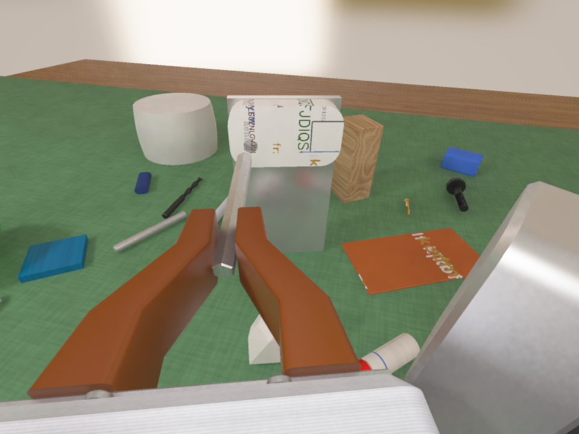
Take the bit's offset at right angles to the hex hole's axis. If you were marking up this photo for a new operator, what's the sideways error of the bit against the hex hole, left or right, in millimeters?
Left, 3.0 mm

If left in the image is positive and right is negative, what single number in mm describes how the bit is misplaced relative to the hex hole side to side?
+3.0 mm

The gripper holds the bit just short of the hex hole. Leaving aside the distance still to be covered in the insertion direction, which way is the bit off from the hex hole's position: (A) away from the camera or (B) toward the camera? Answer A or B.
A

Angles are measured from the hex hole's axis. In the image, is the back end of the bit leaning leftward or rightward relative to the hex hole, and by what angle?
Leftward, 4°

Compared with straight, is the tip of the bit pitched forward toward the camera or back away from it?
The tip is pitched forward toward the camera.
